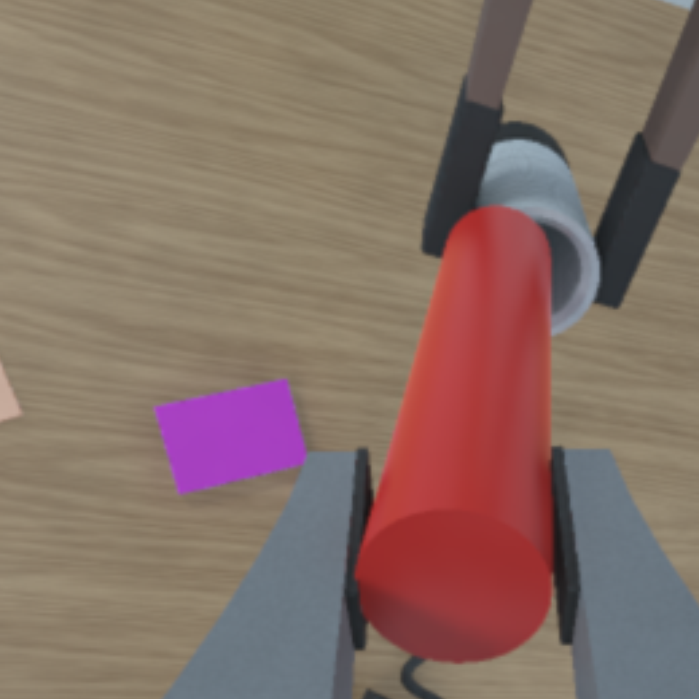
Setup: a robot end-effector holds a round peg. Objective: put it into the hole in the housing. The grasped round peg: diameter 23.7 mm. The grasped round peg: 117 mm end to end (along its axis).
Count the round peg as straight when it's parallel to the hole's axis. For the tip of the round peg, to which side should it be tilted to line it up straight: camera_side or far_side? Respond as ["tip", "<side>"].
["tip", "camera_side"]

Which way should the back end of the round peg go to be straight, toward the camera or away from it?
Away from the camera, by 4.5°.

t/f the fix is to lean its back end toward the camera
false

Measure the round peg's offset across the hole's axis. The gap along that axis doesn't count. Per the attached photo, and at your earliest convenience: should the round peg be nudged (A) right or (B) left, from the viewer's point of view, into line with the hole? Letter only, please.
A

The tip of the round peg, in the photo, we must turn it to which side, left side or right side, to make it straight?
left

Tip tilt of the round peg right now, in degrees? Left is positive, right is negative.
-4.5°

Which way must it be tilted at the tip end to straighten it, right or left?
left

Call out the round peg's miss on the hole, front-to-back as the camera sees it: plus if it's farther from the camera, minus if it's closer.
-6.6 mm
